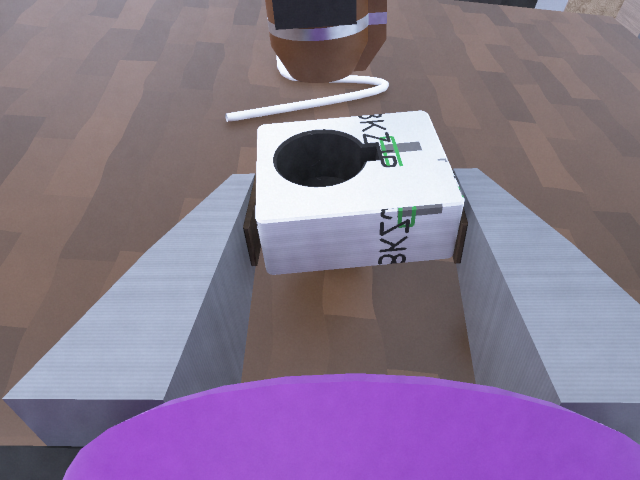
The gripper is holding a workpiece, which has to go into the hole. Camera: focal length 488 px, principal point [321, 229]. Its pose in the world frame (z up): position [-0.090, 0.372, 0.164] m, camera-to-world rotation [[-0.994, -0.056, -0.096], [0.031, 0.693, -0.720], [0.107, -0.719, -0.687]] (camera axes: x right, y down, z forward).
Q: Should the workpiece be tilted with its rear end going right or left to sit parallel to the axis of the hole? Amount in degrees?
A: Right, 1 degree
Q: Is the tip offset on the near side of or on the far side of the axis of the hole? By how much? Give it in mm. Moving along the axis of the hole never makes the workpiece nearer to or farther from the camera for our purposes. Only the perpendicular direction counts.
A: Far side, 5.4 mm
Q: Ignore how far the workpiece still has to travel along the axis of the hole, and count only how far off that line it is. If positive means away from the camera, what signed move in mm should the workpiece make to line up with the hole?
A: -5.4 mm
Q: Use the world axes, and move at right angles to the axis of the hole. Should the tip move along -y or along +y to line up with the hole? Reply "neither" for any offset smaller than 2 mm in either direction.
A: +y
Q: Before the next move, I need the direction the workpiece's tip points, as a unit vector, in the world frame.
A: [-0.17, 0.09, -0.98]
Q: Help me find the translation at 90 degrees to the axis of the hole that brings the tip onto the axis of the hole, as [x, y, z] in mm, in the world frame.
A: [1.4, 5.4, -0.4]
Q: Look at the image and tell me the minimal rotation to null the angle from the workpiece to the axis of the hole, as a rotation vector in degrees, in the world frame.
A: [-7, -1, 1]
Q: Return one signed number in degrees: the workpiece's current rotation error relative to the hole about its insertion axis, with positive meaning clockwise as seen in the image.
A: 4
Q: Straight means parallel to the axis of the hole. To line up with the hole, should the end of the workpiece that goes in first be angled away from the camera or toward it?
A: away
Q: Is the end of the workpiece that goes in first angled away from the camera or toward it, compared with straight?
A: toward
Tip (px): [321, 70]
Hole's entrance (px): [320, 156]
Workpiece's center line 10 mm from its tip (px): [318, 18]
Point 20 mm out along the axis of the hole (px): [314, 71]
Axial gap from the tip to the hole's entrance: 17.3 mm
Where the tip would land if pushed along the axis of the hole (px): [325, 141]
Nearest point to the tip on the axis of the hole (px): [315, 84]
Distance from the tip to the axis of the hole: 5.6 mm
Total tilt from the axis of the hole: 7 degrees
